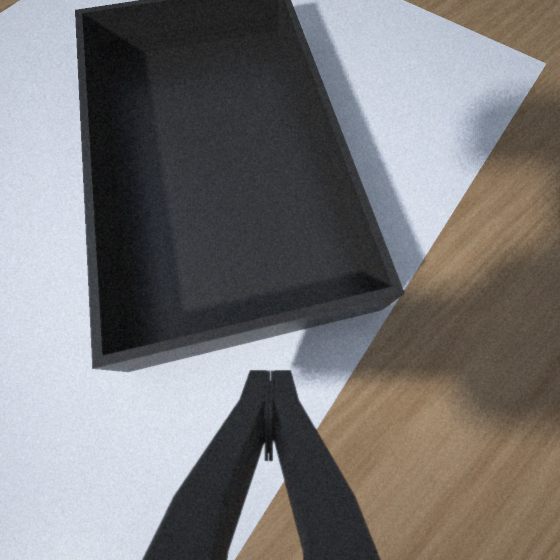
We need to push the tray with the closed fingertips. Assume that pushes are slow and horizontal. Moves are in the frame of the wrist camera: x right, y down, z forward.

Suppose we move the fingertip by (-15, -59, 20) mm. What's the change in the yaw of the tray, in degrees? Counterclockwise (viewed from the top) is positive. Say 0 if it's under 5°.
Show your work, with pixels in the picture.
The push goes from (270, 389) to (238, 242).
In the picture, it goes mostly up.
The center of mass is at (218, 156). Projected to the push's height, it's at (212, 133).
The push's line passes through the center of mass.
Pushing up, through the center of mass, slides it with almost no turn.
Answer: 0

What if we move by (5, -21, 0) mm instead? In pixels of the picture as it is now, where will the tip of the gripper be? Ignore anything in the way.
(283, 336)

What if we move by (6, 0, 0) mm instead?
(285, 389)
